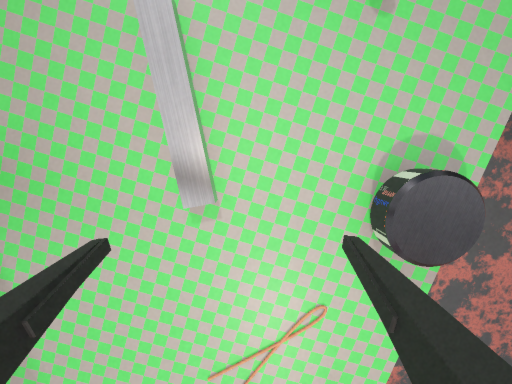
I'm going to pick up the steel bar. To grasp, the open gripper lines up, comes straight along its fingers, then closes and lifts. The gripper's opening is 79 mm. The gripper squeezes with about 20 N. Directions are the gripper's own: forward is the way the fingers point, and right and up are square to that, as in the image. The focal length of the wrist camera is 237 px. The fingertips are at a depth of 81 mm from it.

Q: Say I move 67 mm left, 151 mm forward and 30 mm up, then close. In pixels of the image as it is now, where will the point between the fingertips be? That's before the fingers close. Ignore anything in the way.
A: (166, 110)

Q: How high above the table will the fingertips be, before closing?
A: 10 mm

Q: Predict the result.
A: It's held firmly, and lifts cleanly.

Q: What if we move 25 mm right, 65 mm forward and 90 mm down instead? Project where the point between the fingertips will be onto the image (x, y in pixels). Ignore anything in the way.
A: (275, 288)

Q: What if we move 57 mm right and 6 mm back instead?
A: (403, 251)

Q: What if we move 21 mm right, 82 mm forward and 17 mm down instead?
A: (270, 190)

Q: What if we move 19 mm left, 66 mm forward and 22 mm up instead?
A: (202, 138)

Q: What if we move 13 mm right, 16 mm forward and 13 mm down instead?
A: (262, 244)

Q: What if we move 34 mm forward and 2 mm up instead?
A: (234, 195)

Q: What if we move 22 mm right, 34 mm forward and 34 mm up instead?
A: (284, 123)
